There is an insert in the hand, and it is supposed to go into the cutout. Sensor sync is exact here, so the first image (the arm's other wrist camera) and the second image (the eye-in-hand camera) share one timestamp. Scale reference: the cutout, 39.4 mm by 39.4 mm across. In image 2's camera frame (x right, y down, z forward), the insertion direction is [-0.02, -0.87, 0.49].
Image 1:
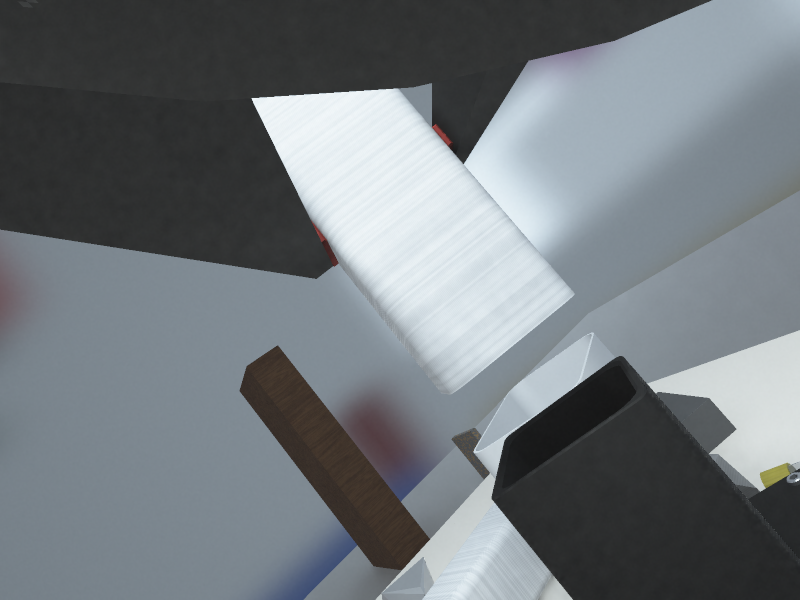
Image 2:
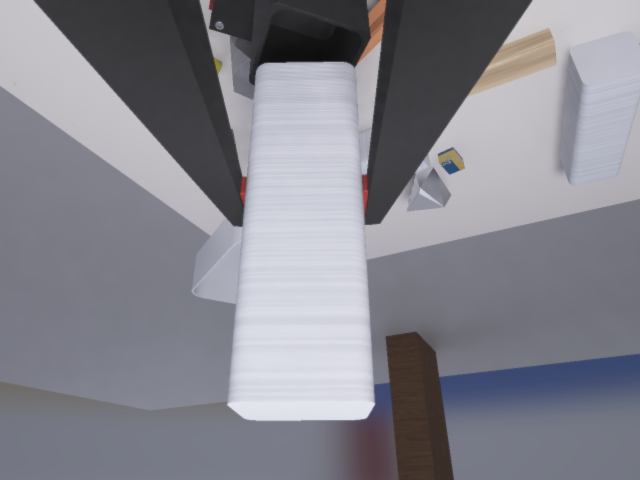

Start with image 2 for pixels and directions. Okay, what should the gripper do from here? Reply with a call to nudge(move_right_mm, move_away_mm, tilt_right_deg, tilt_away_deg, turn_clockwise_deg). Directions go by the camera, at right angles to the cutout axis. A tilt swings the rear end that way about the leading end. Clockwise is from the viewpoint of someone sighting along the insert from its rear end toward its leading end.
nudge(0.0, -0.1, 1, -1, 21)
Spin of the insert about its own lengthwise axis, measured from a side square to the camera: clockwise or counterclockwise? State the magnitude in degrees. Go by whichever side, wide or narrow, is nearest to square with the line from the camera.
counterclockwise, 3°
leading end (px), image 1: [501, 347]
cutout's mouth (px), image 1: [562, 419]
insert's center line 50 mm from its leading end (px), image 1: [386, 207]
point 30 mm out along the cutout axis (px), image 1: [487, 331]
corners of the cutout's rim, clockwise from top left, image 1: [509, 436], [615, 359], [637, 395], [497, 493]
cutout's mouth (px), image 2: [307, 60]
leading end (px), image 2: [307, 100]
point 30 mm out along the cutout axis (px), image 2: [307, 110]
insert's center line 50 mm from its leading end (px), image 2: [306, 201]
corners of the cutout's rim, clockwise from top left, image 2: [276, 7], [366, 37], [331, 103], [253, 81]
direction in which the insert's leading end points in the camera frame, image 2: [0.00, -0.88, 0.47]
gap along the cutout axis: 24.3 mm
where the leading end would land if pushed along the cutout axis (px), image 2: [306, 60]
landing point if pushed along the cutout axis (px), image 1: [562, 419]
